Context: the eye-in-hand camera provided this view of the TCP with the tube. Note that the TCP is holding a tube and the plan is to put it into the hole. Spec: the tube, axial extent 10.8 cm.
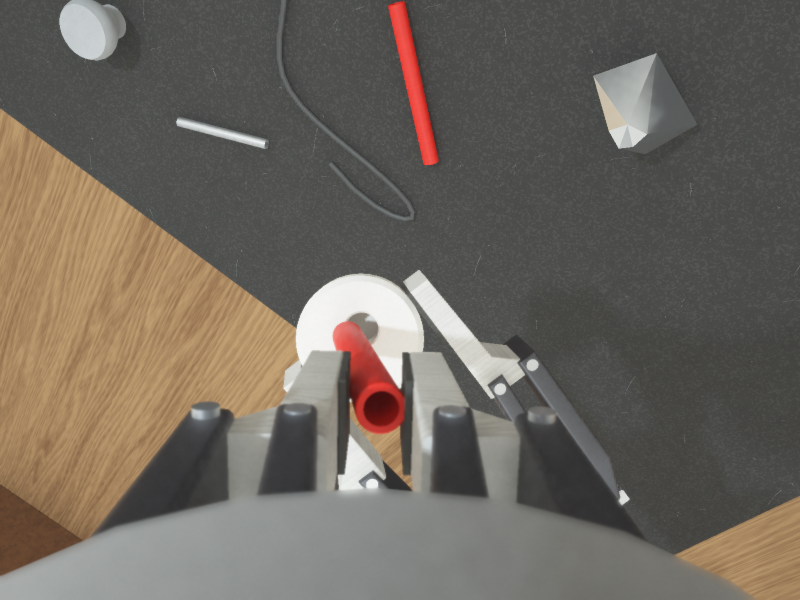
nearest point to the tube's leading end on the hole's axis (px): [361, 329]

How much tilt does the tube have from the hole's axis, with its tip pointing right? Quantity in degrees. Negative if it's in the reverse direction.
-6

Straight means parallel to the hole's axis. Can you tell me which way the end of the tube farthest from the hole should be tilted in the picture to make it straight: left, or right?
Left
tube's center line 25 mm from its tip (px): [352, 346]

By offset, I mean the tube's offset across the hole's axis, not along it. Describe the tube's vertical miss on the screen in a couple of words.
Too far down
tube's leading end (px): [347, 336]
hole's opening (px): [361, 329]

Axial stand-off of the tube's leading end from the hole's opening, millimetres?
Unclear from nearly end-on: probably 0 to 16 mm. A side view would settle it.
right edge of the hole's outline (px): [378, 329]
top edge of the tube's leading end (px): [347, 321]
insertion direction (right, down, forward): [-0.03, -0.09, 1.00]
